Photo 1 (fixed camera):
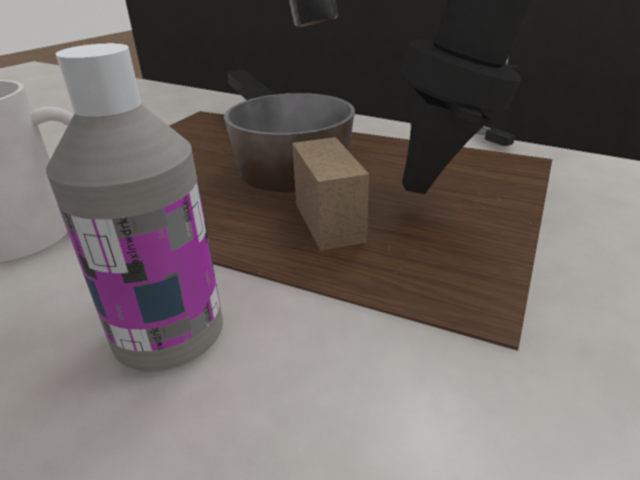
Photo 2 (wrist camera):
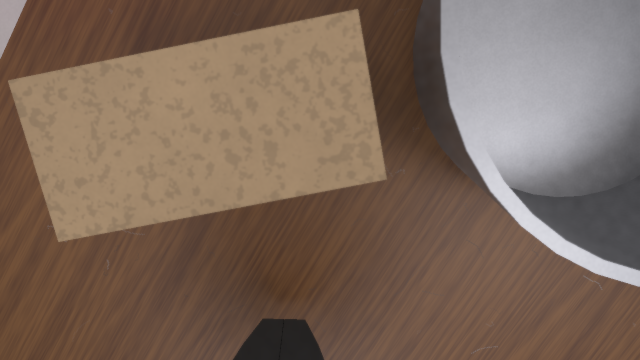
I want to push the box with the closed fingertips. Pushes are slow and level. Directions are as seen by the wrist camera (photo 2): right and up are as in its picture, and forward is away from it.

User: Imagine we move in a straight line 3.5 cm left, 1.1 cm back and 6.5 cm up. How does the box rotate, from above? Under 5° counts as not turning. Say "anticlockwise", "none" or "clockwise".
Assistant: clockwise

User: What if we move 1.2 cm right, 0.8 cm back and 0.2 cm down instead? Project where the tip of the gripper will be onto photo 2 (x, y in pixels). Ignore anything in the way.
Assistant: (319, 352)

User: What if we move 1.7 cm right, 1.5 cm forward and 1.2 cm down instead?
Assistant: (333, 351)

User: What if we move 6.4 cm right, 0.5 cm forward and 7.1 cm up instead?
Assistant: (469, 125)

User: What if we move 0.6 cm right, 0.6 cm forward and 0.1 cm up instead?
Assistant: (303, 325)
